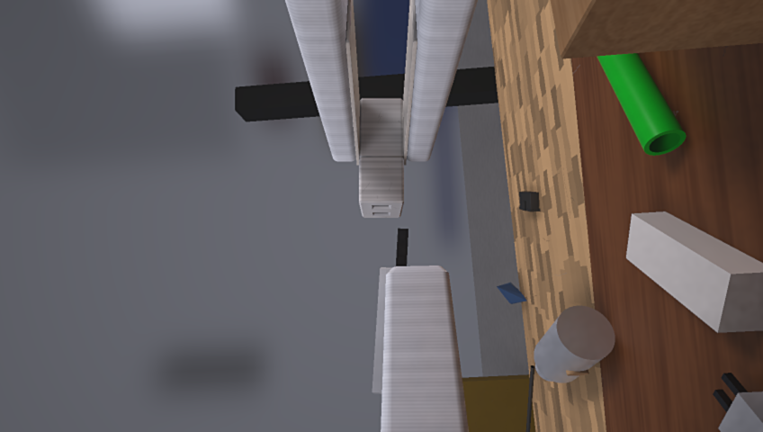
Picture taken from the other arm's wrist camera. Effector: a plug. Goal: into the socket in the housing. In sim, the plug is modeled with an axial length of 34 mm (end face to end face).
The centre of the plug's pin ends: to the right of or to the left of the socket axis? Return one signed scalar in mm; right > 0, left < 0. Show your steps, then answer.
Tip at (402, 232), socket at (381, 210)
Gap along the axis ≈ 4.9 mm
Pushed straight in, it lands at (402, 211)
Its miss has a component of 21.1 px right
Scale that way ≈ 4.26 px/mm
Offset = 21.1 / 4.26 = 5.0 mm
Final answer: 5.0
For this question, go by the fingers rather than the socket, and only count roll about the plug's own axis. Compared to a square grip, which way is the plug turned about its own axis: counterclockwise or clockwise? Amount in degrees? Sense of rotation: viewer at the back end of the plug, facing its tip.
3° clockwise
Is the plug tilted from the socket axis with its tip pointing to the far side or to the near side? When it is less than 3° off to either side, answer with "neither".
neither
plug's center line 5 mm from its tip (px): (401, 253)
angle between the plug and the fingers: 15°
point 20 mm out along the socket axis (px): (381, 298)
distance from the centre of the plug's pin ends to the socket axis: 5.1 mm
